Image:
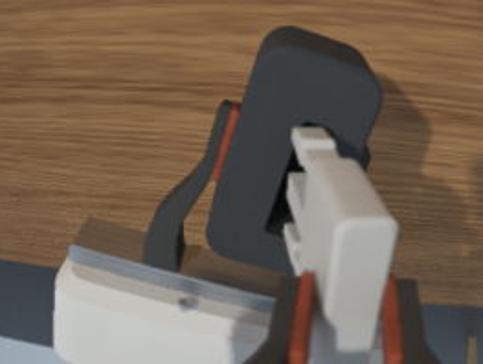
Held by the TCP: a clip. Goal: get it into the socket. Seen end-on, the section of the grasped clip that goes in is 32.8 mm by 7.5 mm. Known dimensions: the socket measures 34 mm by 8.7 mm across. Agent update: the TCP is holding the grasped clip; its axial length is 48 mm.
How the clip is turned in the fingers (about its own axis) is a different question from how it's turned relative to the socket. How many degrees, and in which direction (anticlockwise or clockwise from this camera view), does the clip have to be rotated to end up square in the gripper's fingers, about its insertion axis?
6°, anticlockwise
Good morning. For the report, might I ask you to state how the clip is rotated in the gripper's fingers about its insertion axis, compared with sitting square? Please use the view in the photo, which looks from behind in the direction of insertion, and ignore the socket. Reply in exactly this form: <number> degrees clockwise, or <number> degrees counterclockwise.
6 degrees clockwise
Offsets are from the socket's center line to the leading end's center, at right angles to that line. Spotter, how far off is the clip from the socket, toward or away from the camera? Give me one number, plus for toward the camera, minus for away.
+3 mm
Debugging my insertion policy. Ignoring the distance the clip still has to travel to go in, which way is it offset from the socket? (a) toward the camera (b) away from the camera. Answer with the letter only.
a
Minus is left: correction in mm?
-1 mm
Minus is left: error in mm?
1 mm
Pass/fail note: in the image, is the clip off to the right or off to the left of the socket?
Off to the right
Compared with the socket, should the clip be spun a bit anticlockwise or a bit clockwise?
clockwise
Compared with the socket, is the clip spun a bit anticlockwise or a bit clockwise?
anticlockwise
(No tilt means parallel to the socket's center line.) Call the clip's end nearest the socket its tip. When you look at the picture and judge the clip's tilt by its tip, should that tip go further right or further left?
The tip should go further right.
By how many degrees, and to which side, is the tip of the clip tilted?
9° to the left
